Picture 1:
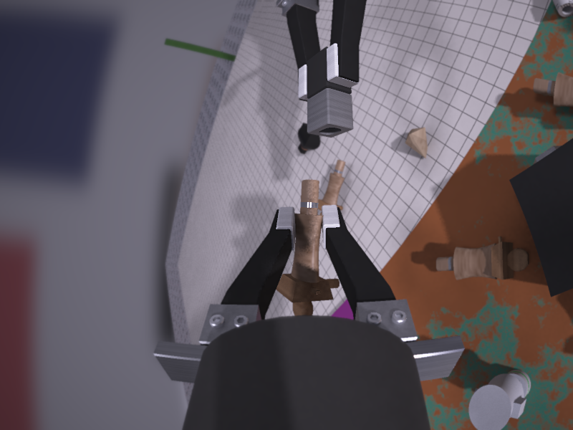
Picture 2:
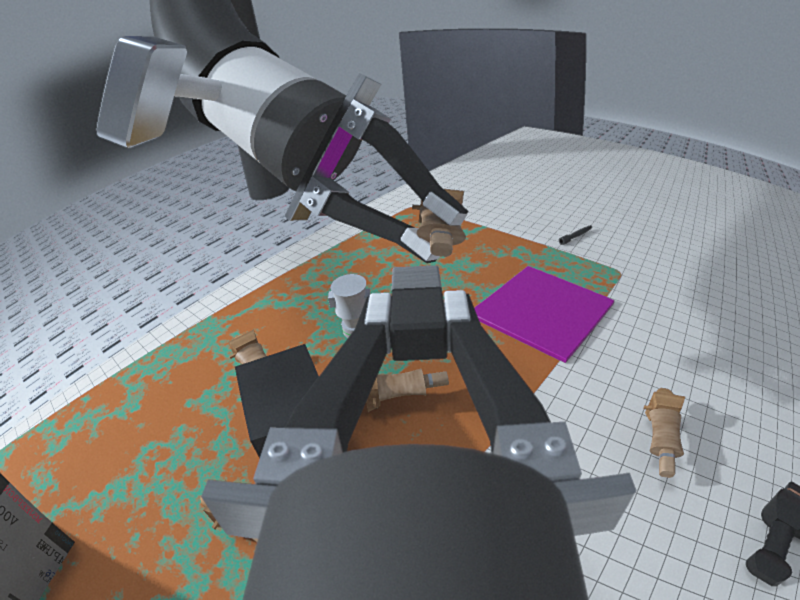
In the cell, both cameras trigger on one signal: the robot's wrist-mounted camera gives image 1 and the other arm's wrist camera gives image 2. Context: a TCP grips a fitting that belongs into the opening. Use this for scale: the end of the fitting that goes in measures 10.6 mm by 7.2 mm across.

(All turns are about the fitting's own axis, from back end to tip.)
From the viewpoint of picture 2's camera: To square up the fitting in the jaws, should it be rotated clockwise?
yes
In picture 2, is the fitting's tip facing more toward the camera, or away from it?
toward
